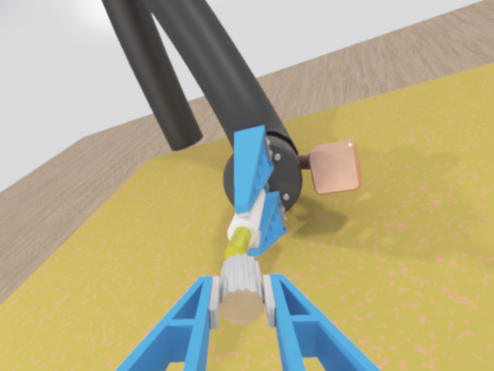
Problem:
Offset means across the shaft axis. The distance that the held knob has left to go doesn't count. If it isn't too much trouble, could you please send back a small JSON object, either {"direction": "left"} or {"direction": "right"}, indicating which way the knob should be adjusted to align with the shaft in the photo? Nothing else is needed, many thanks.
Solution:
{"direction": "left"}

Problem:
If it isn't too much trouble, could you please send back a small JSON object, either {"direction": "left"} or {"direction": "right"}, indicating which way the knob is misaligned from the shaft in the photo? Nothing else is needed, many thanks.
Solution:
{"direction": "right"}

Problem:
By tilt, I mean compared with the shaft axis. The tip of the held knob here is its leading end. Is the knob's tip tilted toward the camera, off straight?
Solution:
Yes.

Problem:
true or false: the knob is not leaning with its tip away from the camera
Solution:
true

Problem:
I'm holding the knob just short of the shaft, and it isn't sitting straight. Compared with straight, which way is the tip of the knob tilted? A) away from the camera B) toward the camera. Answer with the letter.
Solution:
B

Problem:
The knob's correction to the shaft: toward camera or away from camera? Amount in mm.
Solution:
Away from camera, 2.9 mm.

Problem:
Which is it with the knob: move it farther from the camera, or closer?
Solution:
Move it farther from the camera, 2.9 mm.

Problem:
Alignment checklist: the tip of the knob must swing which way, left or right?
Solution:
right
